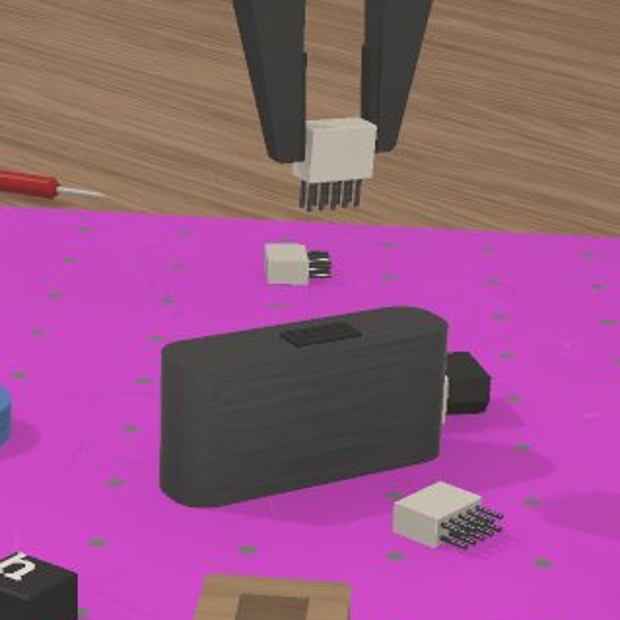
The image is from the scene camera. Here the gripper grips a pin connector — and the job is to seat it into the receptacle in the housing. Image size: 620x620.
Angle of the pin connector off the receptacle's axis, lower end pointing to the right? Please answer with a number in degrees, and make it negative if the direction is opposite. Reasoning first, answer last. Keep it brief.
Lower end at (329, 206)
20 mm back along its center line: (336, 128)
If it were straight, that would be at (332, 128)
The difference has a component of 3.8 px to the right
At about 4.07 px/mm, that's 3.8 / 4.07 = 0.9 mm
Its tail end leans asin(0.9 / 20) = 3° that way, so its lower end points to the left
So: -3
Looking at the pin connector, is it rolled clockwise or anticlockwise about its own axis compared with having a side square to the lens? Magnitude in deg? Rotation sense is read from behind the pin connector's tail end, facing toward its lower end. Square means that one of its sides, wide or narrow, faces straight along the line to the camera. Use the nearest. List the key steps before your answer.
Across its lower end, its midline runs from (303, 209) to (354, 204)
Square to the camera, that would run from (298, 203) to (359, 209)
So it's rolled about 34° anticlockwise
So: anticlockwise, 34°
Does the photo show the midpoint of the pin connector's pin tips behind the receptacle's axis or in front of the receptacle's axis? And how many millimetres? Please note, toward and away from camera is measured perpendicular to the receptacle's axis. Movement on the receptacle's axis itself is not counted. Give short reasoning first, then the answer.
Lower end at (329, 206), receptacle at (321, 331)
Gap along the axis ≈ 33.8 mm
Pushed straight in, it lands at (323, 333)
Its miss has a component of 2.0 px toward the viewer
Scale that way ≈ 1.33 px/mm
Offset = 2.0 / 1.33 = 1.5 mm
So: in front, 1.5 mm
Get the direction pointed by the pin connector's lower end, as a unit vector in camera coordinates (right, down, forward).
[-0.10, 0.91, 0.40]
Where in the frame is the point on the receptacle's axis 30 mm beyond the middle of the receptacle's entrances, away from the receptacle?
(326, 219)
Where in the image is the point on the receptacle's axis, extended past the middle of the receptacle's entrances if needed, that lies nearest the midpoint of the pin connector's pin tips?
(326, 204)
